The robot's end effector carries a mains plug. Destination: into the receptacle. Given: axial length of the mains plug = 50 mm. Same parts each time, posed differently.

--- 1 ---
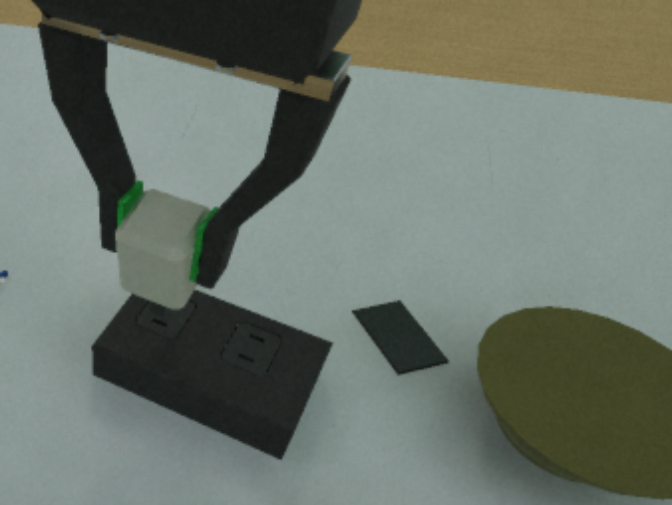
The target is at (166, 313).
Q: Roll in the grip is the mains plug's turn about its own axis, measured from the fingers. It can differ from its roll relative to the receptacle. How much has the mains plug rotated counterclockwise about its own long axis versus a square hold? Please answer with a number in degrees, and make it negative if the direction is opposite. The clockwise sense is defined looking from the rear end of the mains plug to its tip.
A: 0

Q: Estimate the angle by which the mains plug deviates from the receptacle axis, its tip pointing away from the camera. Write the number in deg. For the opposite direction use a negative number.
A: 9

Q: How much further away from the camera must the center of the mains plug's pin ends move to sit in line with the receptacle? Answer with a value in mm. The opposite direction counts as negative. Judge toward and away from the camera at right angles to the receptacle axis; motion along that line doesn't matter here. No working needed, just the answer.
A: 5.5

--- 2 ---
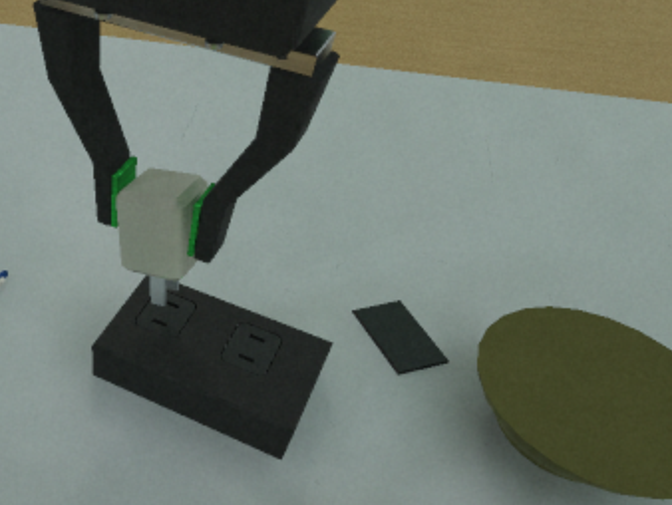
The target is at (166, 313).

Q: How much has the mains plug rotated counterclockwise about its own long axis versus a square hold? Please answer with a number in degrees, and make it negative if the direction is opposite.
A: -1

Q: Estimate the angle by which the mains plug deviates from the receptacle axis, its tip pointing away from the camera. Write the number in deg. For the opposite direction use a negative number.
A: -11

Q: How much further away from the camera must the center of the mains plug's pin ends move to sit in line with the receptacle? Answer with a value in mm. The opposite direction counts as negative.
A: 2.5

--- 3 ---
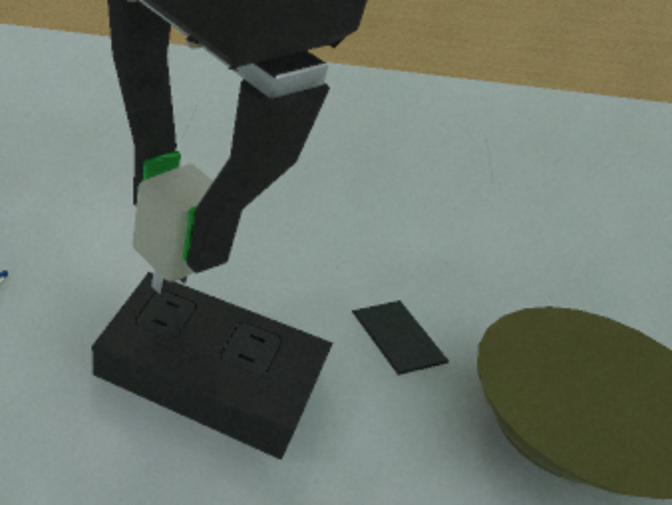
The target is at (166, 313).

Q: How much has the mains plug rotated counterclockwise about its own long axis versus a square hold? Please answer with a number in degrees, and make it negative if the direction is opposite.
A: 7

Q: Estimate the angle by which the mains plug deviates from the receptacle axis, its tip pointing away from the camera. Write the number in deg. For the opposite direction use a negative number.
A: 1

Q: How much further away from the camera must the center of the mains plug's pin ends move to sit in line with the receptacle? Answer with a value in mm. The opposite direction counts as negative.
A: -5.9

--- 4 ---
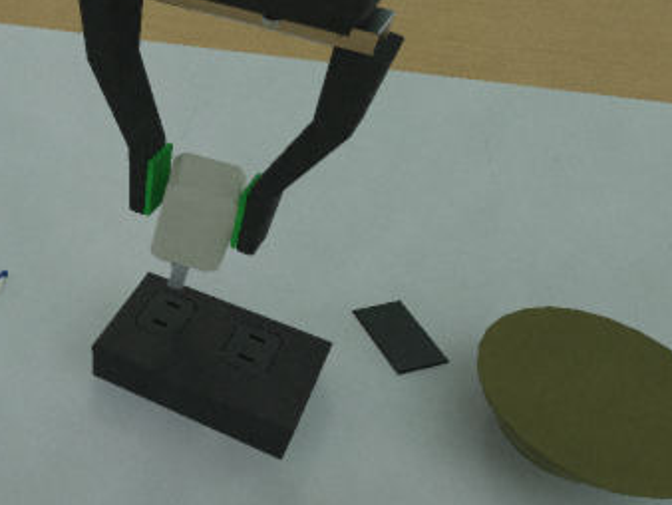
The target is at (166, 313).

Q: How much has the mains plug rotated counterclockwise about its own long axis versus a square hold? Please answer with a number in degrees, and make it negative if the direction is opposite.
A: 20

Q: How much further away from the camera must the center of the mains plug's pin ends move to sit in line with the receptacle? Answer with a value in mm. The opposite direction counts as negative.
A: -4.0

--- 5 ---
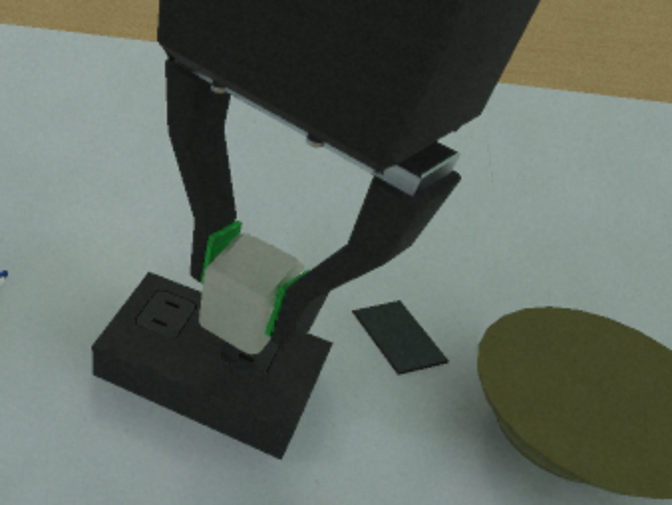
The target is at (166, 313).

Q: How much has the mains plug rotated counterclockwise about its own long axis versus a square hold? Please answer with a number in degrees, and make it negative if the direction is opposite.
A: 12

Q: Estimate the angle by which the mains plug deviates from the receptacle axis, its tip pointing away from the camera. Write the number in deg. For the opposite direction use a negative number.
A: 7

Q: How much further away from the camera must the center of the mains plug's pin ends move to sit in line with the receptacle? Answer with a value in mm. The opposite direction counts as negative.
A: 11.9

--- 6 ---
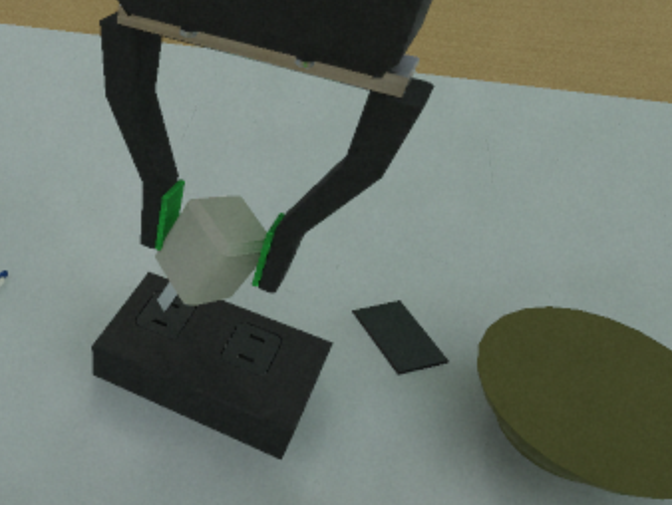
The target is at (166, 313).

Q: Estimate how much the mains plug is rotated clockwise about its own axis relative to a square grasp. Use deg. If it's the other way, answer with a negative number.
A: 30

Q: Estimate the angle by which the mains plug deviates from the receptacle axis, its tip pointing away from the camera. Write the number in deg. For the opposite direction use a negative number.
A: 1

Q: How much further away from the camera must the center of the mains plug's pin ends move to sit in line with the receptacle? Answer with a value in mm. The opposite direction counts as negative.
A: 3.8

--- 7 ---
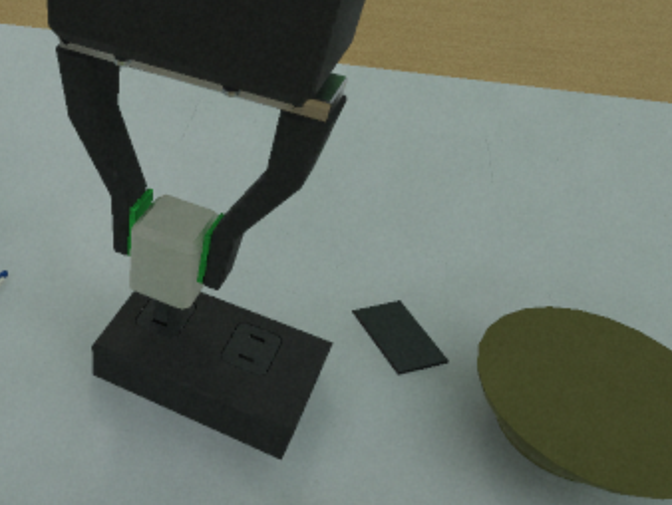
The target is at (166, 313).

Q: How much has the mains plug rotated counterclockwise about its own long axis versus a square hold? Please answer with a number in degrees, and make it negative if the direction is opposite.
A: 0

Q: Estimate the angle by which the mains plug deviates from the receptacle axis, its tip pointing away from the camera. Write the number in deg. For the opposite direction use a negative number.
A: 0

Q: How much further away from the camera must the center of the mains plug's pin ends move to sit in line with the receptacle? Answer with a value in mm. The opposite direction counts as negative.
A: 0.0

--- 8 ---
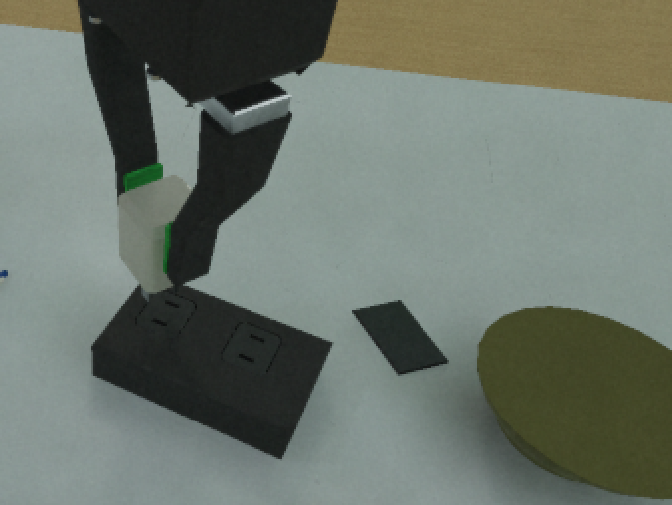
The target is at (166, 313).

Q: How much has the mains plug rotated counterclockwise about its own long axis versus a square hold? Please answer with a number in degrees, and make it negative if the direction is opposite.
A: 0

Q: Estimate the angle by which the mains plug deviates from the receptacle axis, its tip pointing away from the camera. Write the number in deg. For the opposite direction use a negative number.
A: 4

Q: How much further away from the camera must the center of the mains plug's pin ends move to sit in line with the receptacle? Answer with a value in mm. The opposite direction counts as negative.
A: -1.2
